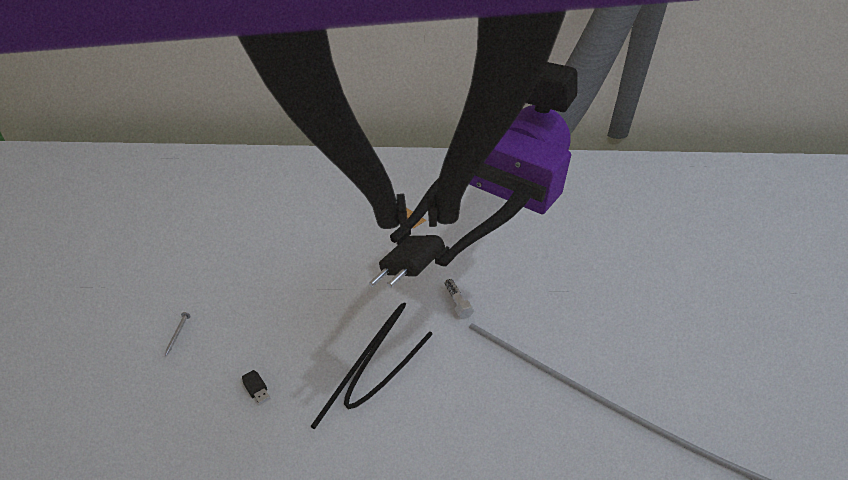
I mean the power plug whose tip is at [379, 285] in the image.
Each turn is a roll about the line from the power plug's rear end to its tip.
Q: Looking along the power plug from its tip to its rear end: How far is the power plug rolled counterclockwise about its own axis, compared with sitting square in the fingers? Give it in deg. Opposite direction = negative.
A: 29
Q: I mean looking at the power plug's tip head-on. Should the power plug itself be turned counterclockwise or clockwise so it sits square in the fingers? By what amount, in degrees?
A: 29° clockwise
